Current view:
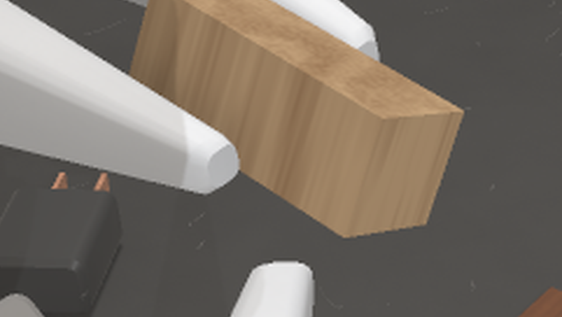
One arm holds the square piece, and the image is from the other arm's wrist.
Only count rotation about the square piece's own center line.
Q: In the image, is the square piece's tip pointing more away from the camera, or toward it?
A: Toward
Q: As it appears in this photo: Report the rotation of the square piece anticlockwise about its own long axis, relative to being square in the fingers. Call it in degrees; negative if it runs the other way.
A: -31
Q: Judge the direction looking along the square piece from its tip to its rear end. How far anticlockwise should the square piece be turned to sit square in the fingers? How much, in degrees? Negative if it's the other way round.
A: 31
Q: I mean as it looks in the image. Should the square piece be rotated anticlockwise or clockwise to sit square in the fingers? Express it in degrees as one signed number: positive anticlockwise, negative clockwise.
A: 31
